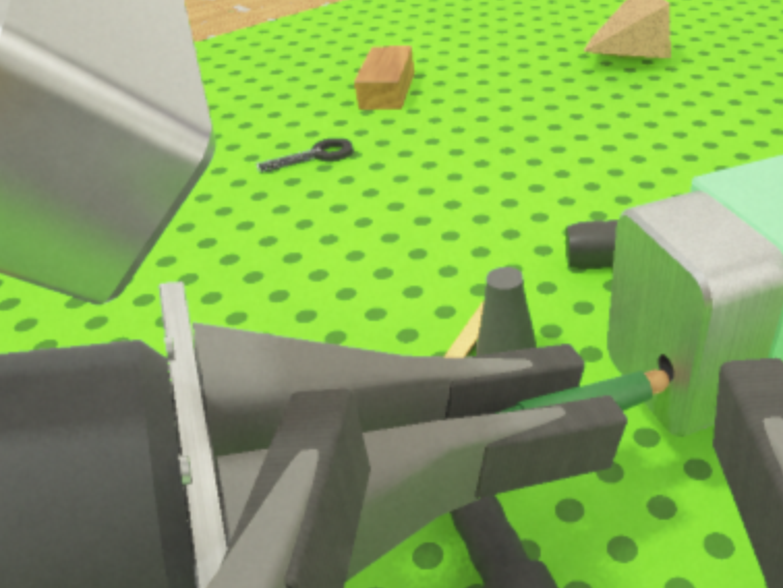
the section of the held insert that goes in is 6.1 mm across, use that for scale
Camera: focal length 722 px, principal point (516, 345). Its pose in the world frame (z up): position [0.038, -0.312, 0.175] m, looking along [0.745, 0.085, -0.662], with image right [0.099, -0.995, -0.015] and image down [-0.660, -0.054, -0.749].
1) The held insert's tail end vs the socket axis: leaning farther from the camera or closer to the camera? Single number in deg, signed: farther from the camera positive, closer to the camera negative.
0
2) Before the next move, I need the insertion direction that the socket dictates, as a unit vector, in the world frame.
[0.50, -0.87, 0.00]
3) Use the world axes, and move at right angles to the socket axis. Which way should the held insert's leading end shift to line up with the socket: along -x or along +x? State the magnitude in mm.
0.3 mm +x
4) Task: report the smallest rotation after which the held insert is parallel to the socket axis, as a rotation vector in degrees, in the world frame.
[0, 0, 0]
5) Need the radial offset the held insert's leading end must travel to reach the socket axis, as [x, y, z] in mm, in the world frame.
[0.3, 0.2, 3.6]
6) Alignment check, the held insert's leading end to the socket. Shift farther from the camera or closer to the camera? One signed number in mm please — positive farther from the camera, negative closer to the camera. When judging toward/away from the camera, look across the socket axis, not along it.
-2.5
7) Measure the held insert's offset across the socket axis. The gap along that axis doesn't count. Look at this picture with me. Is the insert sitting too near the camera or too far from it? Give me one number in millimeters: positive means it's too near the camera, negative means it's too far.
-2.5 mm
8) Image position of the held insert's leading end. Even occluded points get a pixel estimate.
(664, 378)
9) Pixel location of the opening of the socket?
(665, 367)
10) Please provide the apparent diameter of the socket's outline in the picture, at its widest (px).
26
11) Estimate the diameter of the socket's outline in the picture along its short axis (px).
12
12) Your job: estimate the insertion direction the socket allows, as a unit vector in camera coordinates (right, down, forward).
[0.91, -0.28, 0.30]
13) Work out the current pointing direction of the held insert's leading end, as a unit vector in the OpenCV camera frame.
[0.91, -0.28, 0.30]
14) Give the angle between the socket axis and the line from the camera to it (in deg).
62
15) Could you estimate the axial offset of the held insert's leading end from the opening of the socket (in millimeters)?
0.1
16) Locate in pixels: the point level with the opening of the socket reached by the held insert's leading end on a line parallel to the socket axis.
(665, 378)
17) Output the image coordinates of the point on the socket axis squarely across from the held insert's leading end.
(665, 367)
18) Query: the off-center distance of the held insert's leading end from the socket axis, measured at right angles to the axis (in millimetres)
3.6
